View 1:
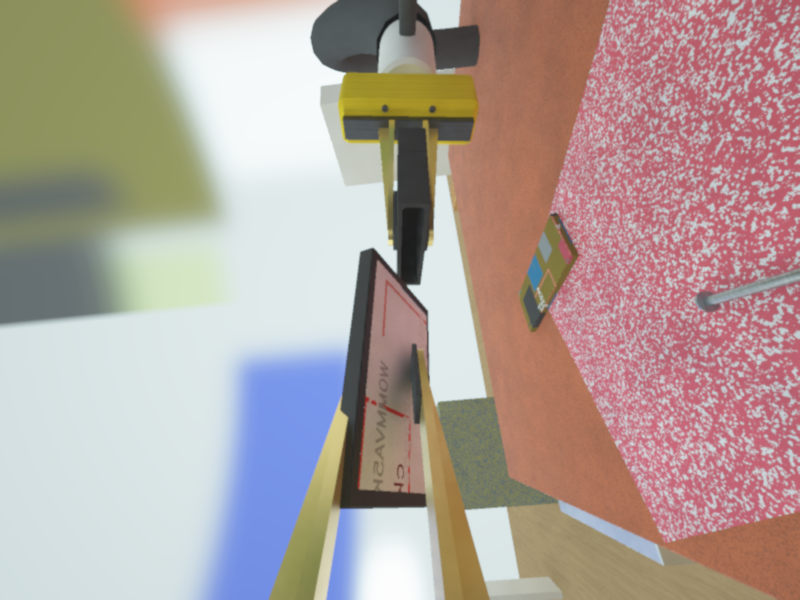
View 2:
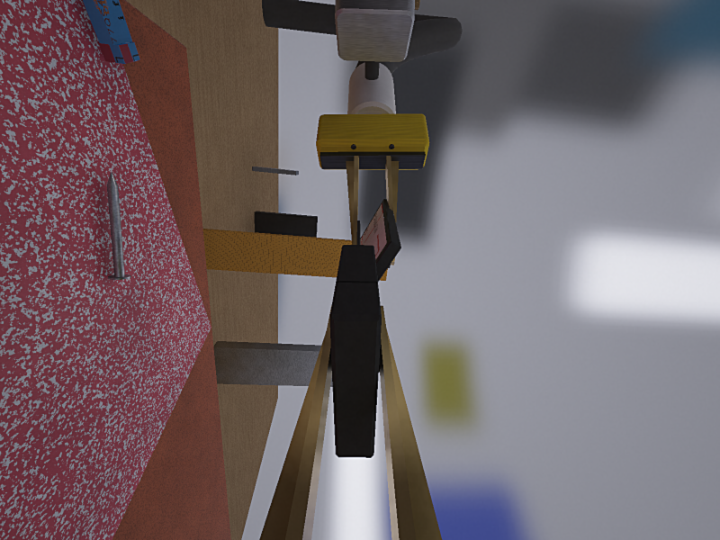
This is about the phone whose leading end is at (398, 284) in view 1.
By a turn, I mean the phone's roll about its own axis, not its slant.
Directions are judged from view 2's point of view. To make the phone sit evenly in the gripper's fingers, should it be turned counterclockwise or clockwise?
counterclockwise
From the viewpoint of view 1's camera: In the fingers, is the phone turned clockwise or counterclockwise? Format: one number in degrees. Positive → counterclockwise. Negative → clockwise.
29.2
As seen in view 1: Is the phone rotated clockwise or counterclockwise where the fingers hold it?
counterclockwise
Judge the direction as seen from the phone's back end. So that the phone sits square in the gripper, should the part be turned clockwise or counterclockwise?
clockwise
